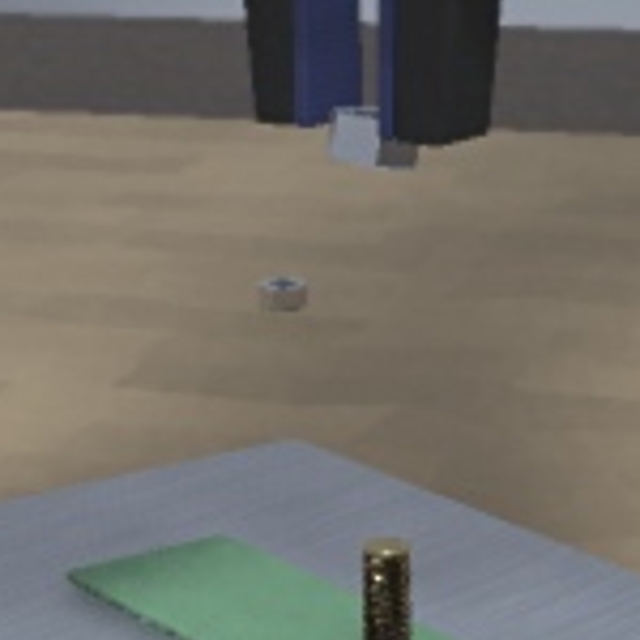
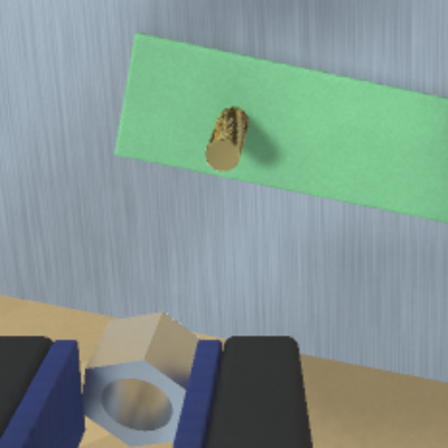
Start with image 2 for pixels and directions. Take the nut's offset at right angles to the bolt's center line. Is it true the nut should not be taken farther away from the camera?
No

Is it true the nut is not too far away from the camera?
Yes

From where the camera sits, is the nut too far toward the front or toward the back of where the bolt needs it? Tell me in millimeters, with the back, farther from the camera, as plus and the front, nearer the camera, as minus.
-2 mm

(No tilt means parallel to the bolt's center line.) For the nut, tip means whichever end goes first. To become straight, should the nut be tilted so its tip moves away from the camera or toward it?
It should be tilted so its tip moves away from the camera.

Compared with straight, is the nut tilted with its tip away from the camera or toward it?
It's tilted with its tip toward the camera.
